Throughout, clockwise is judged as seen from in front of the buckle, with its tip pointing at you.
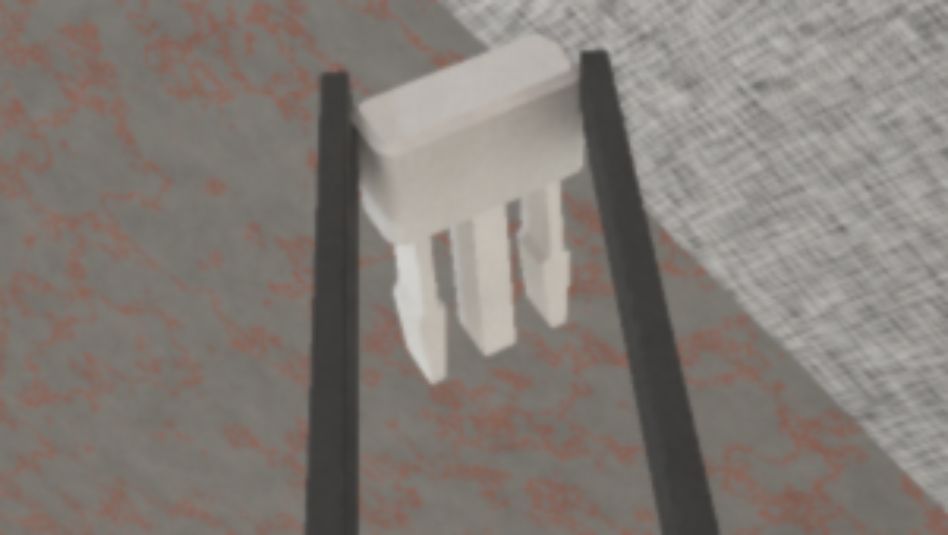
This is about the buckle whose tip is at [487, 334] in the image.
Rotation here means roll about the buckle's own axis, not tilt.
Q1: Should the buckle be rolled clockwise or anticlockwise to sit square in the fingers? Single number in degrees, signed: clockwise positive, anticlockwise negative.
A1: -25
